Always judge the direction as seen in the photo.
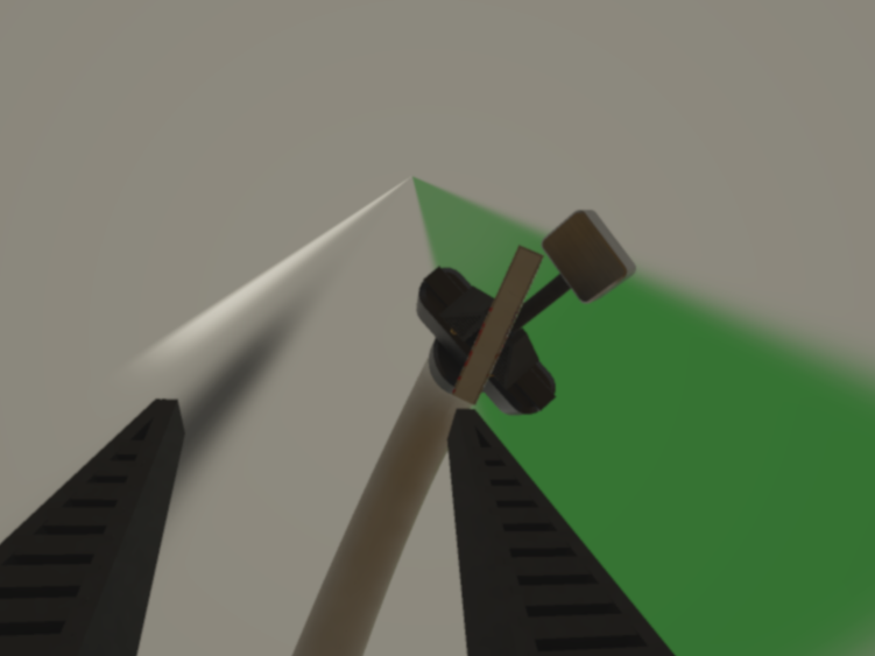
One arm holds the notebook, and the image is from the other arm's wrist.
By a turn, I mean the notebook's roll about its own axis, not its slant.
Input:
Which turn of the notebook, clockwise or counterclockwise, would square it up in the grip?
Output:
Clockwise
